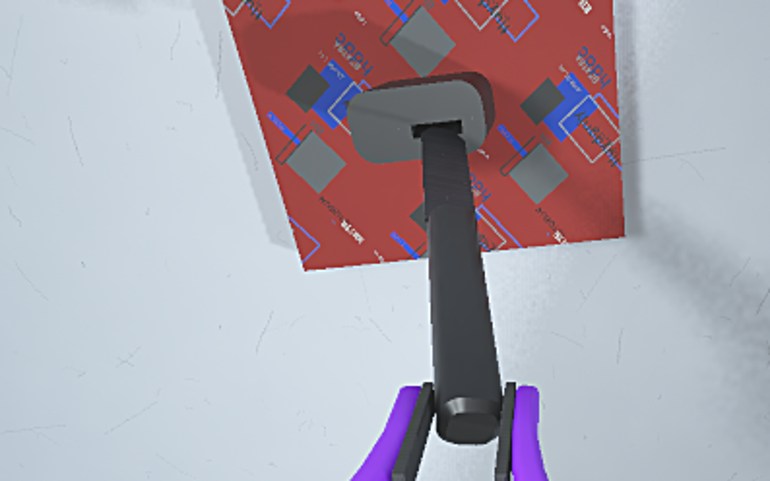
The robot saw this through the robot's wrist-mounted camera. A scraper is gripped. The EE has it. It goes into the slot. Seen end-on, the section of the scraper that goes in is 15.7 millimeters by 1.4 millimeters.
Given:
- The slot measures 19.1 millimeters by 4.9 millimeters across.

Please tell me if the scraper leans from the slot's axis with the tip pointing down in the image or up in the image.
up
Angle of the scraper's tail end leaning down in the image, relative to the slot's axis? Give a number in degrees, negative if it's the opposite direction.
15
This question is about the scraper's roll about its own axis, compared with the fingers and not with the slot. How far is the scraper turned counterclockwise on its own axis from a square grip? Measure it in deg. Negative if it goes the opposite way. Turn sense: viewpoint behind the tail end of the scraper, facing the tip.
-15
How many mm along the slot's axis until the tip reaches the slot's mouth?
Hard to tell from nearly end-on: roughly 0 to 6 mm. A look from the side would help.
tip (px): (442, 129)
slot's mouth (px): (436, 129)
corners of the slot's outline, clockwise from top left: (410, 125), (461, 119), (463, 133), (413, 139)
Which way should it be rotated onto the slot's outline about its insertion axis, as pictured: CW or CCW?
CCW
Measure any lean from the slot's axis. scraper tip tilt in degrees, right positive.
-9
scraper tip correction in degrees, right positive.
9
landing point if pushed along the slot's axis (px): (442, 128)
